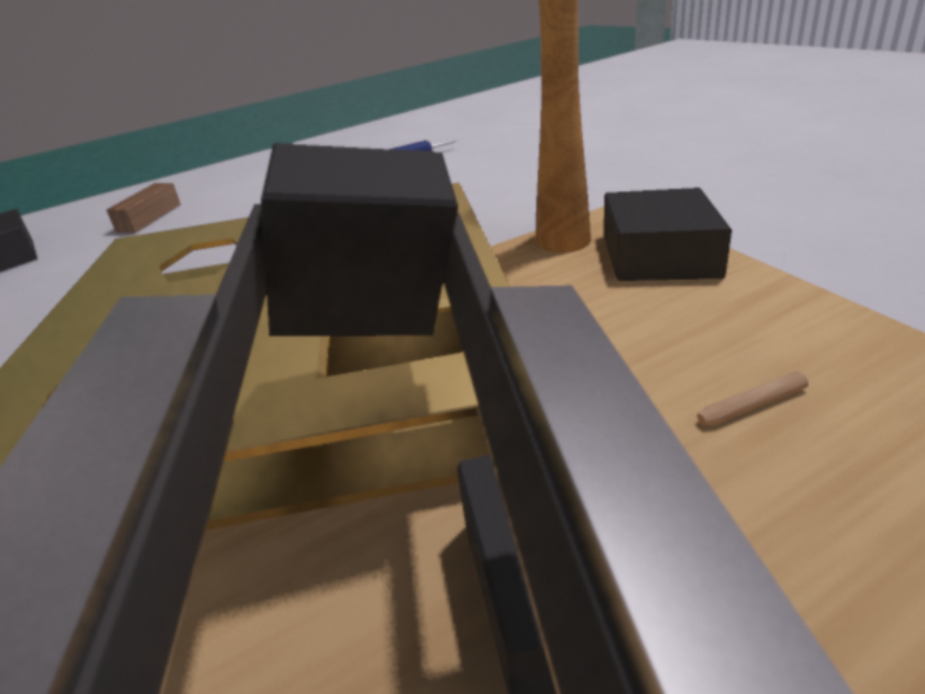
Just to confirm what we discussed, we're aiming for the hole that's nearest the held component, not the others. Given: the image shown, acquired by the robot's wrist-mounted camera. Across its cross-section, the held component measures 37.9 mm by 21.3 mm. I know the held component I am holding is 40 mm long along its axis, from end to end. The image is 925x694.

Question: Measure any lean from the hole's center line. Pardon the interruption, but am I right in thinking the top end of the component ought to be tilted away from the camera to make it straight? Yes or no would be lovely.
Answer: Yes

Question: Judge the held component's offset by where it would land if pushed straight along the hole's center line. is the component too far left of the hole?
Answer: yes

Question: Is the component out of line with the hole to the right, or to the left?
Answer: left

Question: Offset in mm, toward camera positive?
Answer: 14.1 mm

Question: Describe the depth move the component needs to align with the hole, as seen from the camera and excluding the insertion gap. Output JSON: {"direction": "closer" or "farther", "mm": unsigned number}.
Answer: {"direction": "farther", "mm": 14.1}

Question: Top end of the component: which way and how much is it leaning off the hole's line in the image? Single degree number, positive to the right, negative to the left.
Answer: 12°

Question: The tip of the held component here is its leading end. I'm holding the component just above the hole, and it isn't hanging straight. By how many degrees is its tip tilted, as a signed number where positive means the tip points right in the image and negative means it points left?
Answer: -12°

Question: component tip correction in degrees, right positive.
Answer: 12
